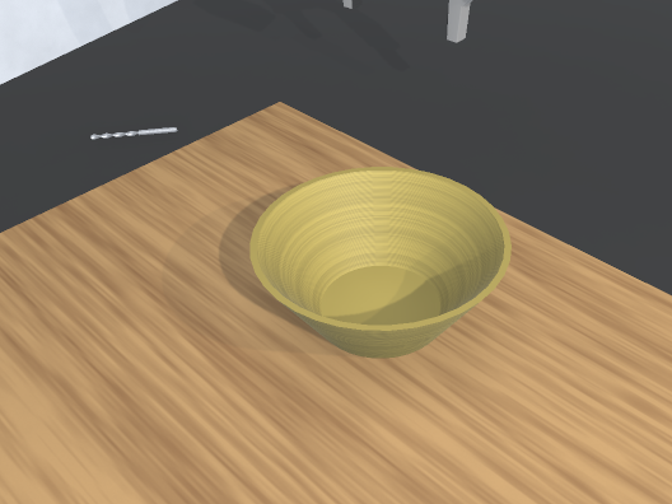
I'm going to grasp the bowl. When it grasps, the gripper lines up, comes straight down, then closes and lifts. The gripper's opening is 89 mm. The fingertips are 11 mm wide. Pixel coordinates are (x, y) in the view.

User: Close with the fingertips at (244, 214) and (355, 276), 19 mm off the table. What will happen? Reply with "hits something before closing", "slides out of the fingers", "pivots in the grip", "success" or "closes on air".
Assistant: pivots in the grip
